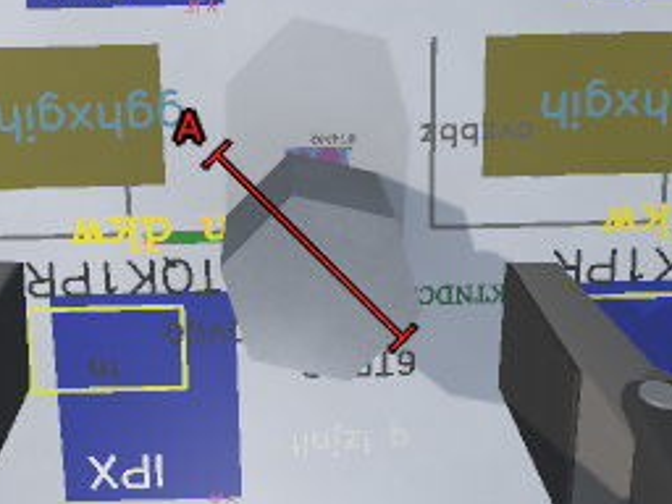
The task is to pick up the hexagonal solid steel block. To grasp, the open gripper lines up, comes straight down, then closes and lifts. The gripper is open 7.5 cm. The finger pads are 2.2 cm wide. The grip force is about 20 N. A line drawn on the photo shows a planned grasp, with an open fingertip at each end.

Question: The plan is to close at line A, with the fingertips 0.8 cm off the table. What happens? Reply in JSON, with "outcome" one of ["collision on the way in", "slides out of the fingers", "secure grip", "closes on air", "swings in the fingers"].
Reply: {"outcome": "secure grip"}
